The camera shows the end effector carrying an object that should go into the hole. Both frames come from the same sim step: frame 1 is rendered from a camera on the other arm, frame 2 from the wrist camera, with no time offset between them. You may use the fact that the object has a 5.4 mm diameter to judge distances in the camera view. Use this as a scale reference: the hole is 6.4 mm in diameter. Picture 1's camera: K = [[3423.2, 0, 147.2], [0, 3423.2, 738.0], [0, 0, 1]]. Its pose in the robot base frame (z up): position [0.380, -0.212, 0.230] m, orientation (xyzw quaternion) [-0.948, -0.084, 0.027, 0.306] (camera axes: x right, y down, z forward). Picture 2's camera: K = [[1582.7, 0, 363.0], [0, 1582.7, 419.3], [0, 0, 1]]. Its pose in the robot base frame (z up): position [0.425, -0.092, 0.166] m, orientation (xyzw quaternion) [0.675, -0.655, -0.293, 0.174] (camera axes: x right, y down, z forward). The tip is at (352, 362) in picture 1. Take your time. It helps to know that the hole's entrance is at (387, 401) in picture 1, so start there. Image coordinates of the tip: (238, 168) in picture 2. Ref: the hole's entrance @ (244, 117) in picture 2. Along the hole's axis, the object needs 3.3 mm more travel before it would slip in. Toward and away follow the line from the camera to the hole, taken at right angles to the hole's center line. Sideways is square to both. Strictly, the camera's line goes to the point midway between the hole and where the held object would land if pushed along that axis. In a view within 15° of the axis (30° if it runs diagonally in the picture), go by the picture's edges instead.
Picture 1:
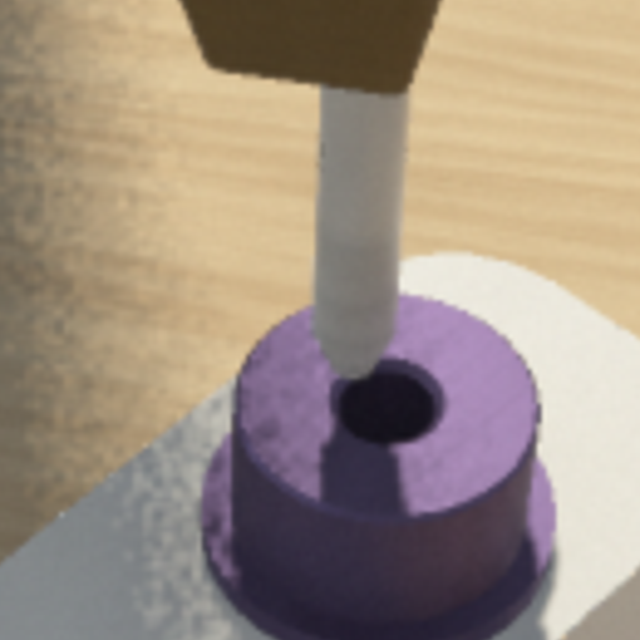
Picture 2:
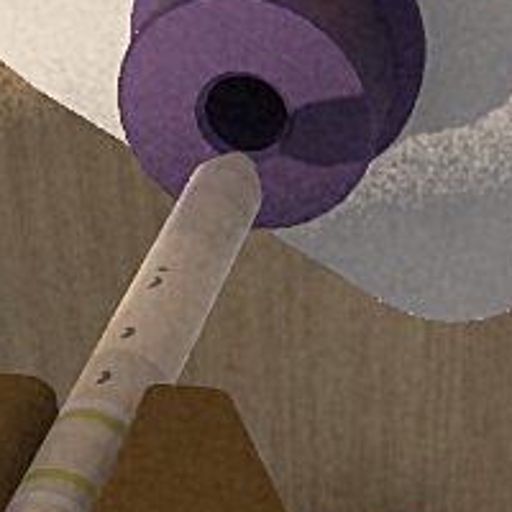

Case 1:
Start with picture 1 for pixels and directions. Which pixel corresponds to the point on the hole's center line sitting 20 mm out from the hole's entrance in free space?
(406, 181)

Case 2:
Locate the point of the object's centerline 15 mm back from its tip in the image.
(360, 189)

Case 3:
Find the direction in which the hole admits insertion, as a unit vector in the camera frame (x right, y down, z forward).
[0.00, 0.58, 0.81]

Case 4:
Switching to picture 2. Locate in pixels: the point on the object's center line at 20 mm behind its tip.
(157, 324)

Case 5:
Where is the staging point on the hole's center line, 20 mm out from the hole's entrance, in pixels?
(176, 260)

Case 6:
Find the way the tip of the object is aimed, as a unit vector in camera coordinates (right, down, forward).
[0.20, -0.63, 0.75]

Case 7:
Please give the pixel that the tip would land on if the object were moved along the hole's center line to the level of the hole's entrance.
(247, 147)

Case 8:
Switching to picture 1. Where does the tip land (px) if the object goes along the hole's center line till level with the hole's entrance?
(349, 397)

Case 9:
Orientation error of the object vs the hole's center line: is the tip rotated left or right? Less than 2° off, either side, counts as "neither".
neither

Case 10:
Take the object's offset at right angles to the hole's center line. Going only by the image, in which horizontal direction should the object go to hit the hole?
Rightward

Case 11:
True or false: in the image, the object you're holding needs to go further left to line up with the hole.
False

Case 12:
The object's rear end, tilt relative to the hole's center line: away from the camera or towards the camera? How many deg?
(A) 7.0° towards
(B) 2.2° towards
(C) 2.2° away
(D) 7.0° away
C

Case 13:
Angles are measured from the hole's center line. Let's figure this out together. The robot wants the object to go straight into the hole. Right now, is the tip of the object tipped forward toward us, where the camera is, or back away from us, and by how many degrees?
Forward toward us, 2.2 degrees.
